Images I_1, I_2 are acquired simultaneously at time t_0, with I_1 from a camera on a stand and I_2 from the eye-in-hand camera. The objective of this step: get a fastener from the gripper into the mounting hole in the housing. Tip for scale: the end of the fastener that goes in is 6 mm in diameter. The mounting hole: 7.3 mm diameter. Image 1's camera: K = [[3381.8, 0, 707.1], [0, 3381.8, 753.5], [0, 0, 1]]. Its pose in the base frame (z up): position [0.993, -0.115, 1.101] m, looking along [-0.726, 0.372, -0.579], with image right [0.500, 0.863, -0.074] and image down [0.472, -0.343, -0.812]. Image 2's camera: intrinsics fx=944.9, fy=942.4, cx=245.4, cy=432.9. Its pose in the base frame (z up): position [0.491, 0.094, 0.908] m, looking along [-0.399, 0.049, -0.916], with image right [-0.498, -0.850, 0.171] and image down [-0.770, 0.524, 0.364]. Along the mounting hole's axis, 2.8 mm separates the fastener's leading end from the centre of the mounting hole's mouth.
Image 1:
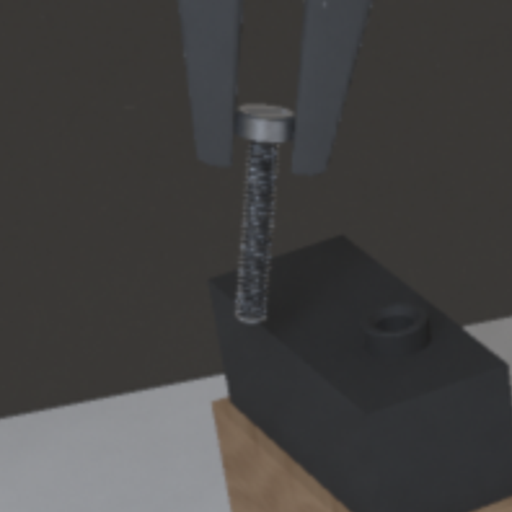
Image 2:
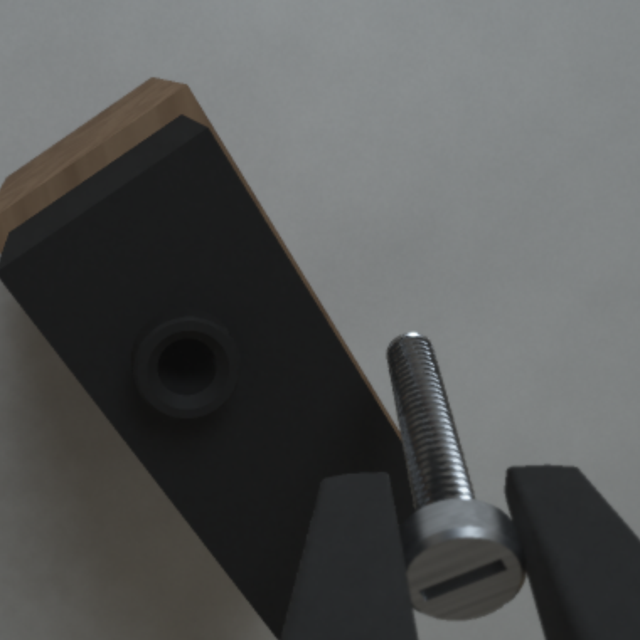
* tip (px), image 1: [250, 318]
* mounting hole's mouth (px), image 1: [394, 318]
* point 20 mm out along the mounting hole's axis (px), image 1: [380, 223]
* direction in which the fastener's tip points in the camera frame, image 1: [-0.12, 0.92, 0.37]
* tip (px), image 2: [409, 352]
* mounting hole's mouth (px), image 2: [188, 370]
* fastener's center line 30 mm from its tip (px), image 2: [446, 508]
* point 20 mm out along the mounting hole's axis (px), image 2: [211, 429]
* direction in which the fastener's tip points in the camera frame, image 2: [0.03, -0.58, 0.82]
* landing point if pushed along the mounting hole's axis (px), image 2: [402, 345]
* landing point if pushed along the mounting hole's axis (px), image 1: [253, 331]

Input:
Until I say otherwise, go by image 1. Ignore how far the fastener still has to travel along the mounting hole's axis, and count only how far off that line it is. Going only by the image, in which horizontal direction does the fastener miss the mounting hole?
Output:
Leftward

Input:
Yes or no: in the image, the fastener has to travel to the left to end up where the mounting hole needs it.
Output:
No

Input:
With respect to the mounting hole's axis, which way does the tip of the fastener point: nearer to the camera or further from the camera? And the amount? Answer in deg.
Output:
nearer, 12 degrees

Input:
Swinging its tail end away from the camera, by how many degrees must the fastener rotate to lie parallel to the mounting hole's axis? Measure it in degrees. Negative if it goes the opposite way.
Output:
-12

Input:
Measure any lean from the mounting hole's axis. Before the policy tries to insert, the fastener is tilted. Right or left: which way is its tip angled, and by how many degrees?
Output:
Left, 13 degrees

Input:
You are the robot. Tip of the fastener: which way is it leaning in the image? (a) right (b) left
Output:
b

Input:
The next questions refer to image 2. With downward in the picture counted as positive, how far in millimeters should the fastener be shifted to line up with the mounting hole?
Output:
+1.8 mm

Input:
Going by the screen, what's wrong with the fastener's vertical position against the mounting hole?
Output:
It's high
